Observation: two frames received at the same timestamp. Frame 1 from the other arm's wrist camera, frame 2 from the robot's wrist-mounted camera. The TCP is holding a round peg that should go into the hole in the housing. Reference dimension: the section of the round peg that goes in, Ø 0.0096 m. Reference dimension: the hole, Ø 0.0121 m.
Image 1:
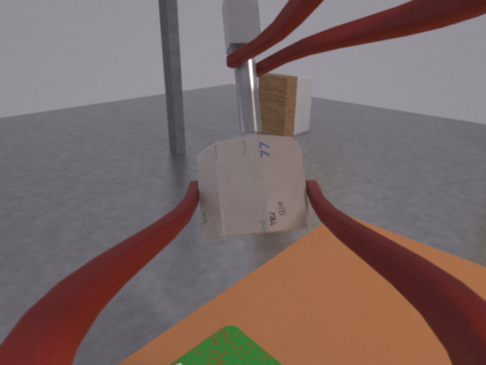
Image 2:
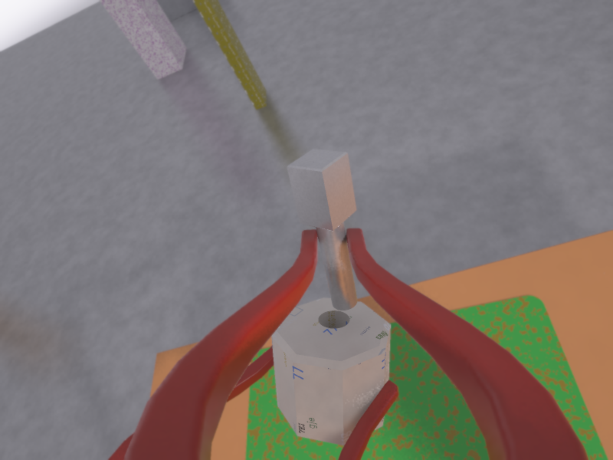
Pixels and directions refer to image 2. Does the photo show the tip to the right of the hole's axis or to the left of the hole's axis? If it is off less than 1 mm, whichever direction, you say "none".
right
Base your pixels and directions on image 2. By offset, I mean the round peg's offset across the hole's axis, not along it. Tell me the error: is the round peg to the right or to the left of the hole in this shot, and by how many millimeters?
To the right, 4.1 millimeters
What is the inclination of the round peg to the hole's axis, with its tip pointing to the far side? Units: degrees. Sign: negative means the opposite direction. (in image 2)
9
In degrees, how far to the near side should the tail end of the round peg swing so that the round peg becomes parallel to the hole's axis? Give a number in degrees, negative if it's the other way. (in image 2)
-9
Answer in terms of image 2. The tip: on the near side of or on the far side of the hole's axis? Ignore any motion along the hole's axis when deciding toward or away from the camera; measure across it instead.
near side
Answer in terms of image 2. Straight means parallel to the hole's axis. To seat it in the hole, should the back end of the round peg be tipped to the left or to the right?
right
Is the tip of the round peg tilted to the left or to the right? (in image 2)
The tip is tilted to the right.
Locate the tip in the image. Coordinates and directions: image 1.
(251, 132)
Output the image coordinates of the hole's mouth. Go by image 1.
(243, 151)
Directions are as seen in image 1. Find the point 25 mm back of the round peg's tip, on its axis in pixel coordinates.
(245, 75)
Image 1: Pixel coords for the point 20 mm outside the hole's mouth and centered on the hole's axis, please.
(239, 107)
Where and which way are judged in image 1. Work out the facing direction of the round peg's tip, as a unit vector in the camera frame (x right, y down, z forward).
[0.09, 0.99, 0.05]
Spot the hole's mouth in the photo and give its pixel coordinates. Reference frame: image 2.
(334, 319)
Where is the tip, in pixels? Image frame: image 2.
(344, 301)
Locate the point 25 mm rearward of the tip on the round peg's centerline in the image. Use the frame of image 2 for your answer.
(333, 246)
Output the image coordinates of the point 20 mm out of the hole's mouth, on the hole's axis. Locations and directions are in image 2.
(332, 273)
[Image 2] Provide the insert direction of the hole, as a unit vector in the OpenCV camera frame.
[0.04, 0.92, 0.38]
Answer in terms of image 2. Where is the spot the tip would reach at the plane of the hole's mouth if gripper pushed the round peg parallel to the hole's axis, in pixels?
(344, 321)
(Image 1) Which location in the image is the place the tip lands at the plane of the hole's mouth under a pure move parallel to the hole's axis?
(253, 151)
